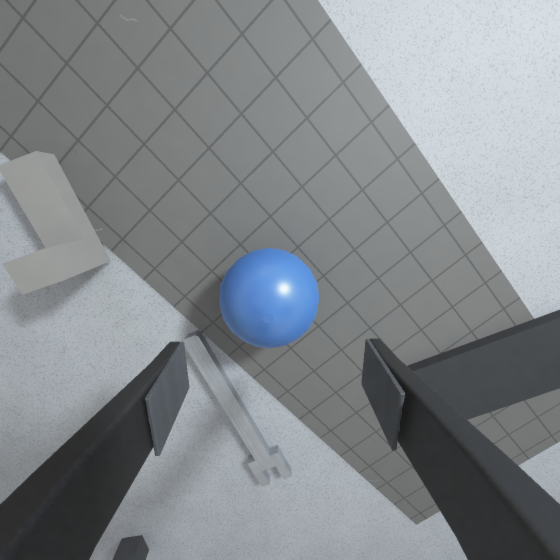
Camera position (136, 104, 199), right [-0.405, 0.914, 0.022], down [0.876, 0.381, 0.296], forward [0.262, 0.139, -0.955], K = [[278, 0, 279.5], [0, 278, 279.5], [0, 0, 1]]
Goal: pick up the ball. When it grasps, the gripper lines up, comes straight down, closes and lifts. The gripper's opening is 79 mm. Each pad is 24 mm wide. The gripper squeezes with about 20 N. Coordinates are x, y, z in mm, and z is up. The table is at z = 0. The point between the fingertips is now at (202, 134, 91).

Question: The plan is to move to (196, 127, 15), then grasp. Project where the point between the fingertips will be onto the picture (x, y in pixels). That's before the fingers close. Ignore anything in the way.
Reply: (270, 289)

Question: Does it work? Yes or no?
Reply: Yes

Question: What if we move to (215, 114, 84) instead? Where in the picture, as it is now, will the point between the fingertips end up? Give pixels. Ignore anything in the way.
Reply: (226, 361)

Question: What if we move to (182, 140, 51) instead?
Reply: (300, 297)

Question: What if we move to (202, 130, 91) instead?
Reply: (267, 360)

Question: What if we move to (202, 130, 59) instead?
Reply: (268, 327)

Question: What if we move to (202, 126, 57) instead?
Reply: (262, 323)

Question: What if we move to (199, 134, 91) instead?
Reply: (278, 358)

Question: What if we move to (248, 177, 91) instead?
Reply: (318, 462)

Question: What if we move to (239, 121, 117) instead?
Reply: (207, 467)
